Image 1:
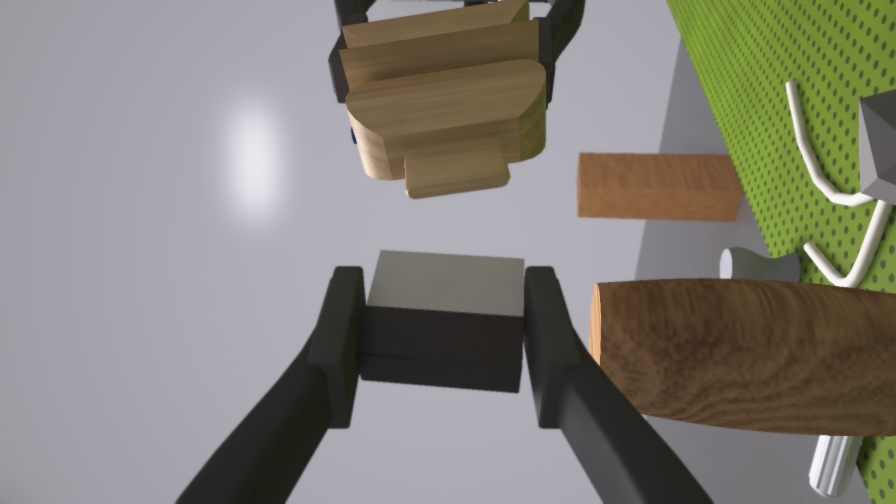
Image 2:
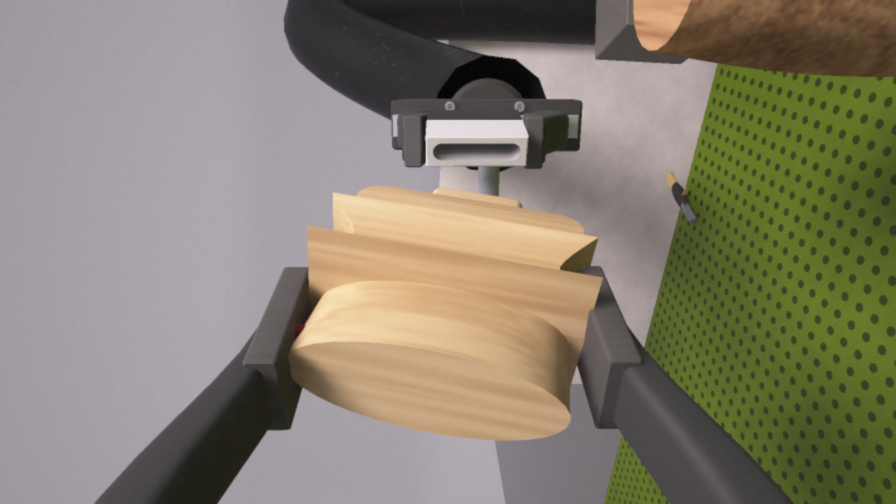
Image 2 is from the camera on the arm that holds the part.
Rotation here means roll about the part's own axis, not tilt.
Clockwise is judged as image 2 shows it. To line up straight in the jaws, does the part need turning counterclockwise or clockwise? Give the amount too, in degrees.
Counterclockwise, 6°
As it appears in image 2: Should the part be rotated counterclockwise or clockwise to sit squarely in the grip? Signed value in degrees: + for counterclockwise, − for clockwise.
6
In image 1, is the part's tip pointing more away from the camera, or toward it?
Toward
